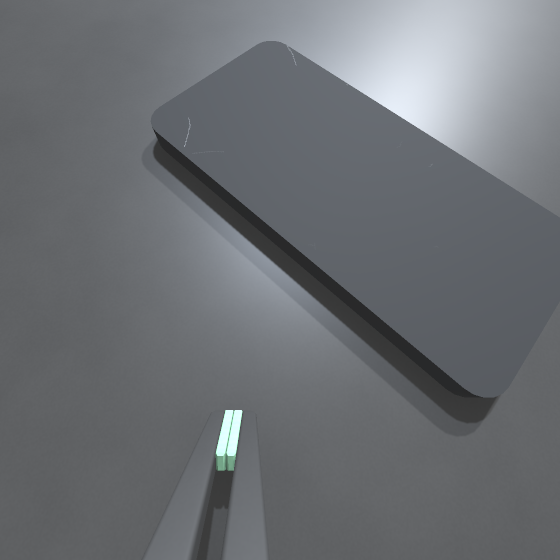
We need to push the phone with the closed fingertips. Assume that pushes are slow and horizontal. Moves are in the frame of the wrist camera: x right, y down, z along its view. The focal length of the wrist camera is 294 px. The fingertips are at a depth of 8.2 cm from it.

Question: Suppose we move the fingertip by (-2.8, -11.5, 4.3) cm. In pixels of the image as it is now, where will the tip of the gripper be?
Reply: (183, 101)

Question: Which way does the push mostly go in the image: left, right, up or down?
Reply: up

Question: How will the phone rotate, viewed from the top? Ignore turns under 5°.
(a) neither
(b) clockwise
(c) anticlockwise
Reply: b
